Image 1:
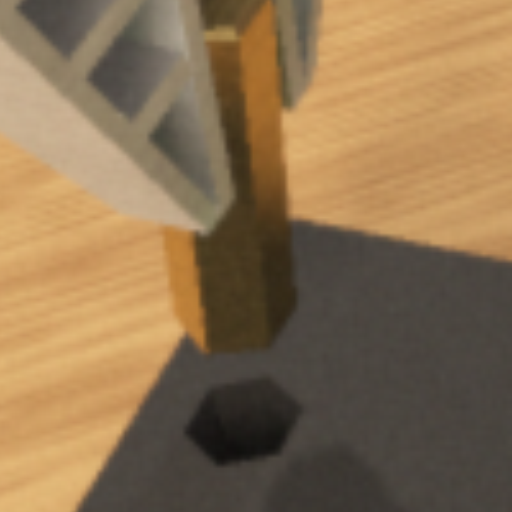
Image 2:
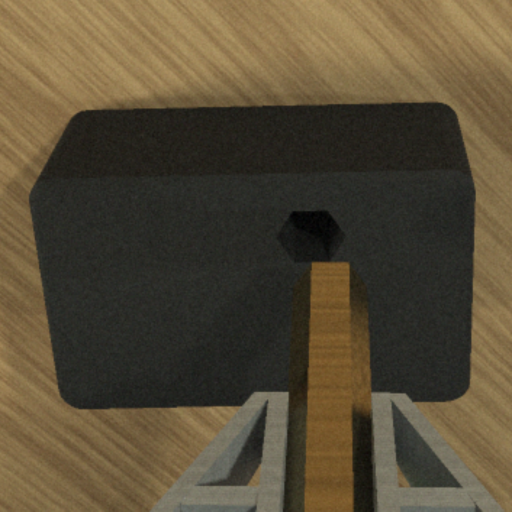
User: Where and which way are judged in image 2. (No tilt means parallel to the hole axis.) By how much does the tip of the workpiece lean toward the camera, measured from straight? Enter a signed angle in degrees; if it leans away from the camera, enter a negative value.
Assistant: 8.5°

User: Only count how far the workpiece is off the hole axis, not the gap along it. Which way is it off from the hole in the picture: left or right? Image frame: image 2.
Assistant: Right

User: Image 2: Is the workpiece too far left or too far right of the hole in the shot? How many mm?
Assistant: Right, 2.7 mm
